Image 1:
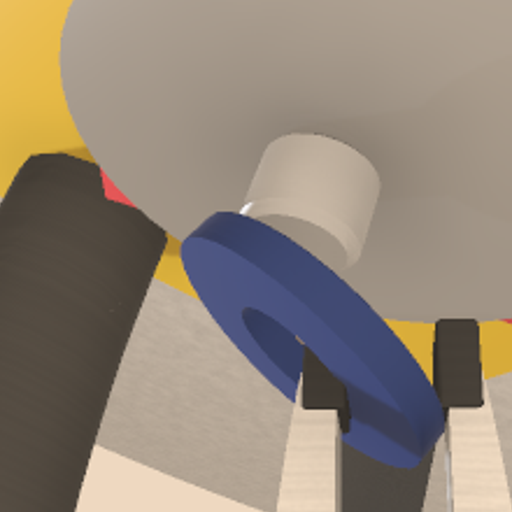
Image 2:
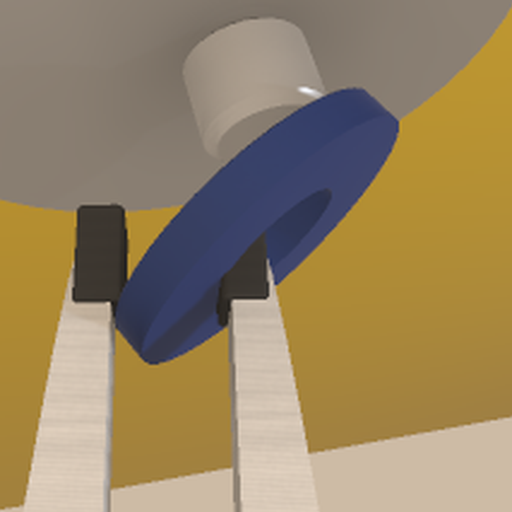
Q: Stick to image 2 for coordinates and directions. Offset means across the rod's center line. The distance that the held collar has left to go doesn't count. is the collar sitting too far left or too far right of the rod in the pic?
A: too far left
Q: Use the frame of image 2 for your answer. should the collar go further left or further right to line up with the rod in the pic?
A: further right
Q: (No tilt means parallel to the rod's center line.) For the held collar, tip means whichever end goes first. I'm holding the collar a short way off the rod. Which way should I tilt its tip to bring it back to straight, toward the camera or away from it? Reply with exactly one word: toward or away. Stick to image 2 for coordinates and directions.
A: away
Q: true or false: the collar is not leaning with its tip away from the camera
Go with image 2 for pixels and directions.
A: true
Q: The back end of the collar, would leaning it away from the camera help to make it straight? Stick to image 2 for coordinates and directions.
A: No
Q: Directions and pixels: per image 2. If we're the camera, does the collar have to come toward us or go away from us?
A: away from us
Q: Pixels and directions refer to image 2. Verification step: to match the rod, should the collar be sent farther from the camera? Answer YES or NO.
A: YES
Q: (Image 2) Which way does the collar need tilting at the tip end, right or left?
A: Right
